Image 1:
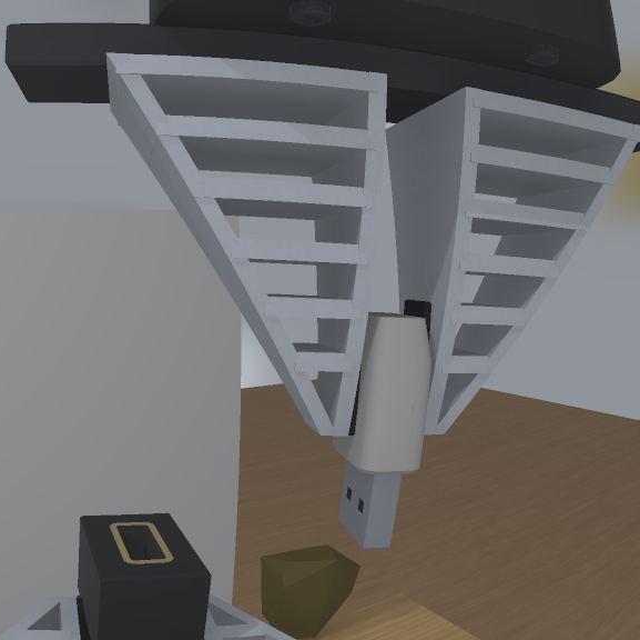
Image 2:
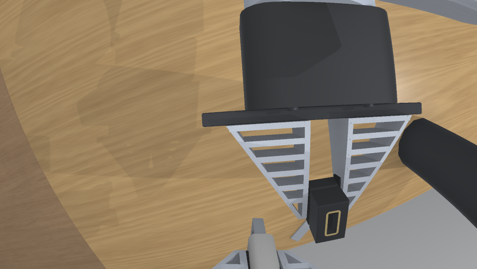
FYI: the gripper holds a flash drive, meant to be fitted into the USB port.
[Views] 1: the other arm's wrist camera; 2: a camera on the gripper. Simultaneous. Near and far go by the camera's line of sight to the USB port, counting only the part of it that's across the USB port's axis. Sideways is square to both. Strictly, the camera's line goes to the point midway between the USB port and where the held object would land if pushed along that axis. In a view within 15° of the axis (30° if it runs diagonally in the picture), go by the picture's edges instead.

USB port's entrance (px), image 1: (139, 541)
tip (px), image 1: (362, 533)
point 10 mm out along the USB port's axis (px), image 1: (143, 476)
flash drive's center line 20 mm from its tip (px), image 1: (379, 406)
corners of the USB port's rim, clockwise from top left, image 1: (115, 525), (147, 524), (167, 559), (131, 560)
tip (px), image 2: (256, 228)
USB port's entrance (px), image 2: (332, 223)
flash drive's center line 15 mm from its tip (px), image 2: (260, 253)
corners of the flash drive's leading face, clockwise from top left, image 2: (252, 217), (263, 217), (260, 239), (249, 238)
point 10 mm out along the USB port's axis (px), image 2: (339, 237)
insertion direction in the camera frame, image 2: [-0.04, -0.34, 0.94]
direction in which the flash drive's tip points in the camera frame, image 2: [-0.04, -0.34, 0.94]
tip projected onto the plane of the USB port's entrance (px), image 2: (256, 228)
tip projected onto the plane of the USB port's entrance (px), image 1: (362, 534)
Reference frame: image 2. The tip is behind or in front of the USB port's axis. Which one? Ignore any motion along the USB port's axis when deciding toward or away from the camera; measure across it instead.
in front
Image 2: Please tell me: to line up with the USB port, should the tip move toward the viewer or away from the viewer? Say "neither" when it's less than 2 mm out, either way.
away
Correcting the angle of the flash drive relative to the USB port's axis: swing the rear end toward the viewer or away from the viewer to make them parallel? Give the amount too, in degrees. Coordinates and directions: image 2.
0°
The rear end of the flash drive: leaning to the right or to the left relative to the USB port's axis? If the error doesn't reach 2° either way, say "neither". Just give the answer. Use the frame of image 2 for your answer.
neither
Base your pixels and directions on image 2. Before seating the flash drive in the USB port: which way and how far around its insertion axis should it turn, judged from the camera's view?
counterclockwise 10°
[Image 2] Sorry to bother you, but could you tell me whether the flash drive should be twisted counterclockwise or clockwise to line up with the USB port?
Counterclockwise
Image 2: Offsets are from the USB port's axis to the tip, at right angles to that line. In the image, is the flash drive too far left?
Yes
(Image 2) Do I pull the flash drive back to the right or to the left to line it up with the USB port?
right
